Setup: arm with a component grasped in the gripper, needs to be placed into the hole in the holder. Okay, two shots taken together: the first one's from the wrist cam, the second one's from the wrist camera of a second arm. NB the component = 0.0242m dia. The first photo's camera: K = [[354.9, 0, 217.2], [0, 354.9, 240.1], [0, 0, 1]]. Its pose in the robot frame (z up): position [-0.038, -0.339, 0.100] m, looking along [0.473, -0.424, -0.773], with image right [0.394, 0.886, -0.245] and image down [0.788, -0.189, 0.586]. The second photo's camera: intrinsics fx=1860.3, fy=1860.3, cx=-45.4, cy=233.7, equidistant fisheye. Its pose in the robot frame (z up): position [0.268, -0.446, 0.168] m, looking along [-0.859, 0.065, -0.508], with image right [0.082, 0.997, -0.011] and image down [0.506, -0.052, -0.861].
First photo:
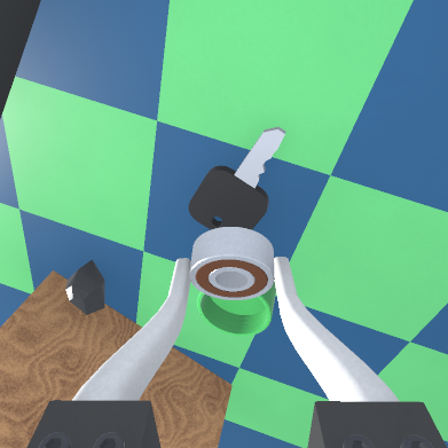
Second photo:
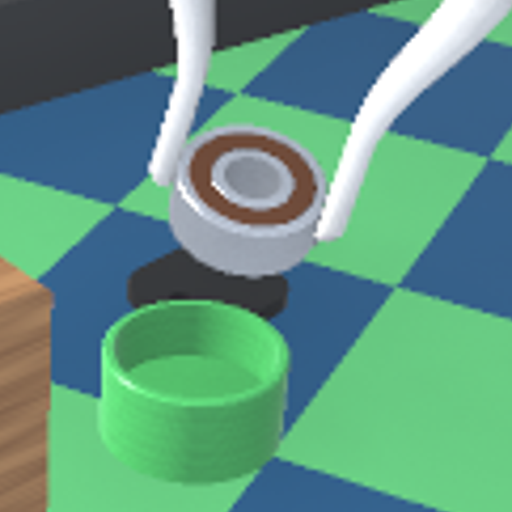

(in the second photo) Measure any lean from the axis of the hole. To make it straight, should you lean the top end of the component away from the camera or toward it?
away

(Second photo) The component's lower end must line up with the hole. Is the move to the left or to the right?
Left

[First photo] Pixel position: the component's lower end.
(232, 252)

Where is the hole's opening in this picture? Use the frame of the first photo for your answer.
(233, 311)

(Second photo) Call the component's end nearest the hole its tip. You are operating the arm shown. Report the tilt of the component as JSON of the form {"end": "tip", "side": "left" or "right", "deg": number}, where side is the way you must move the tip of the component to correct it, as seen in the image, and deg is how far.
{"end": "tip", "side": "right", "deg": 7}

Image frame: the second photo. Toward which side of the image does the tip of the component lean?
Left

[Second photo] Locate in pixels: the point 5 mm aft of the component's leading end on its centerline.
(247, 198)

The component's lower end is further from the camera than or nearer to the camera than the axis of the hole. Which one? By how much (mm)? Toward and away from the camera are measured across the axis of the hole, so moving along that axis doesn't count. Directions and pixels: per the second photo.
Further, 30.9 mm

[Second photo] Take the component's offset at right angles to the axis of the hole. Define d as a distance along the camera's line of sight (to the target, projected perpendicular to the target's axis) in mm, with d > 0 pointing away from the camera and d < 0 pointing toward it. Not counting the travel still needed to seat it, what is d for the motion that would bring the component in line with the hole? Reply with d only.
-30.9

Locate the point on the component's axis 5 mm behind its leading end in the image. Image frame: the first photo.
(232, 266)

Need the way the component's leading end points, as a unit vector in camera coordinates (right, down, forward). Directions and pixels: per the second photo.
[-0.06, 0.67, 0.74]

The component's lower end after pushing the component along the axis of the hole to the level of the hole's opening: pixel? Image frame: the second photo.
(240, 245)

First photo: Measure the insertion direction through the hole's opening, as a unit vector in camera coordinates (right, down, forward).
[0.24, -0.59, 0.77]

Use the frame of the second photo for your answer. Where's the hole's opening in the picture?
(196, 349)

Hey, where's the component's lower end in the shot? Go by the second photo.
(242, 219)

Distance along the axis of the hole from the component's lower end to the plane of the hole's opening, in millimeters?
4.9 mm

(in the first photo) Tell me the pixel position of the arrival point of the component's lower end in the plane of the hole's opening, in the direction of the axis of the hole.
(236, 242)

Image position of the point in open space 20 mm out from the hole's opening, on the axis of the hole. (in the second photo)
(204, 232)
